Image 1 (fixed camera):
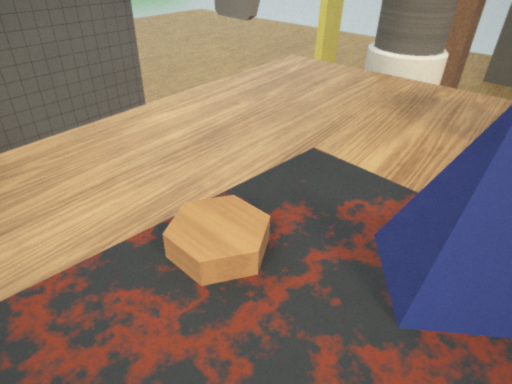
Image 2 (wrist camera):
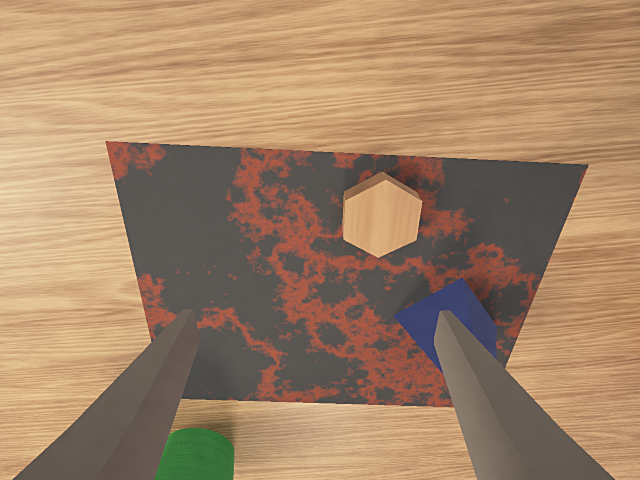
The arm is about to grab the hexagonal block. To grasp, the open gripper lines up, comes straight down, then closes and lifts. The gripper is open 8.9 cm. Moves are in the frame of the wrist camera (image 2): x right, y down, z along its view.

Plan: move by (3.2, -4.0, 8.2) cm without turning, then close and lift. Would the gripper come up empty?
No

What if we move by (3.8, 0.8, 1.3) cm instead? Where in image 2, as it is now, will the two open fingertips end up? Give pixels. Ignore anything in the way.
(302, 336) and (520, 337)

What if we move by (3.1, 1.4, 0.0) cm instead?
(281, 361) and (520, 362)

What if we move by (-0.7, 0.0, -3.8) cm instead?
(126, 355) and (455, 357)
